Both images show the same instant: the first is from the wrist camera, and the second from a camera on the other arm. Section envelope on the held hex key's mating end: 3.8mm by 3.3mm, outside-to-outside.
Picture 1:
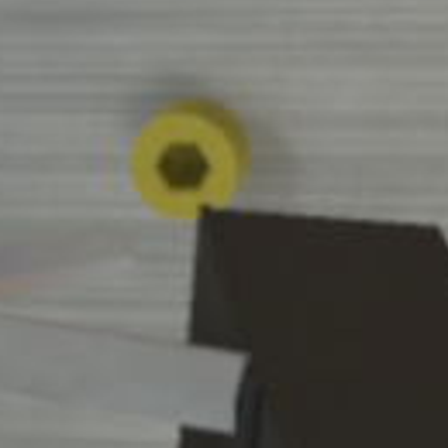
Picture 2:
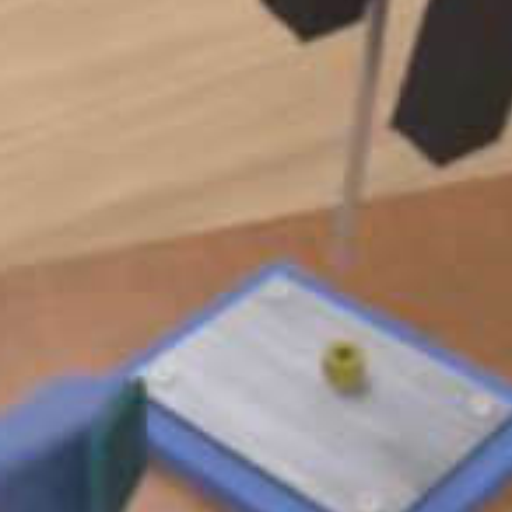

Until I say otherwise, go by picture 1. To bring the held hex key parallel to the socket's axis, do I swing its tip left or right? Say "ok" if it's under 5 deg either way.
ok
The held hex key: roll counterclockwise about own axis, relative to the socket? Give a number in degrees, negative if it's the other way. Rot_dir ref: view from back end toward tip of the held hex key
-8
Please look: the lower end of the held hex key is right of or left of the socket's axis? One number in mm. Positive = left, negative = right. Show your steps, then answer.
Tip at (111, 250), socket at (182, 167)
Gap along the axis ≈ 22.2 mm
Pushed straight in, it lands at (178, 172)
Its miss has a component of 4.5 px left
Scale that way ≈ 12.56 px/mm
Offset = 4.5 / 12.56 = 0.4 mm
Answer: 0.4
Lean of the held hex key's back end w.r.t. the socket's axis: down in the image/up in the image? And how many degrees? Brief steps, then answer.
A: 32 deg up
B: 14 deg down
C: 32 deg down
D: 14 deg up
Tip at (111, 250)
20 mm back along its center line: (32, 263)
If it were straight, that would be at (38, 338)
The difference has a component of 71.7 px up in the image
At about 15.12 px/mm, that's 71.7 / 15.12 = 4.7 mm
Its back end leans asin(4.7 / 20) = 14° that way, so its tip points down in the image
Answer: D
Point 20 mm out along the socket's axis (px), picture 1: (123, 237)
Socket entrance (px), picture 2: (343, 352)
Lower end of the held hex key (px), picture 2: (339, 269)
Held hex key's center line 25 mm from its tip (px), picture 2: (357, 154)
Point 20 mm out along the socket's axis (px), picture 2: (342, 278)
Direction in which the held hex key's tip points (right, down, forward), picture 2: [-0.14, 0.87, 0.47]
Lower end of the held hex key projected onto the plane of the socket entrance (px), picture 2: (341, 352)
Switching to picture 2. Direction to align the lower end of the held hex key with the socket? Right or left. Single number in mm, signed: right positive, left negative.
0.5
